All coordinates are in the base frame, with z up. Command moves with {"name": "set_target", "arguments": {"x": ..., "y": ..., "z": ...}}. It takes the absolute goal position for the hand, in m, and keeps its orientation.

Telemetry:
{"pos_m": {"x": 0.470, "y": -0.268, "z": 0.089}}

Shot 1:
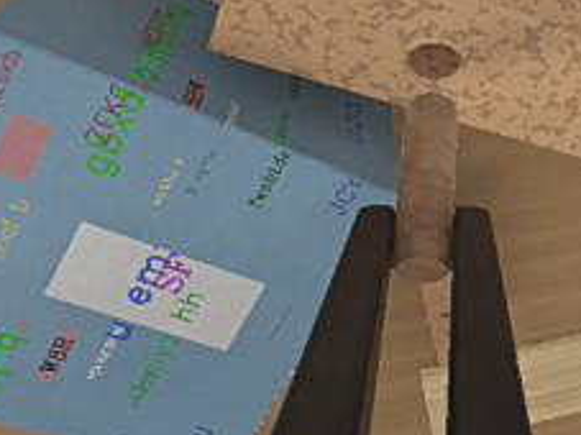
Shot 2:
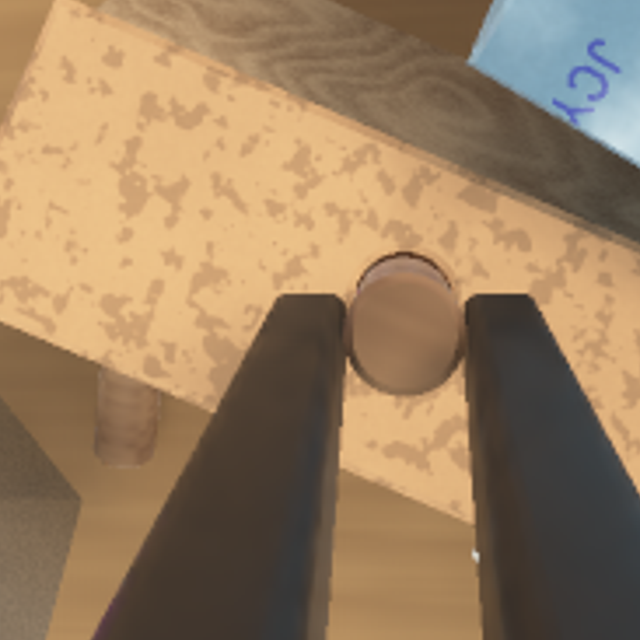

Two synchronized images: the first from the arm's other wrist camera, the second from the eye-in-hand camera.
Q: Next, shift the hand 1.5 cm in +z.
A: {"name": "set_target", "arguments": {"x": 0.470, "y": -0.268, "z": 0.104}}
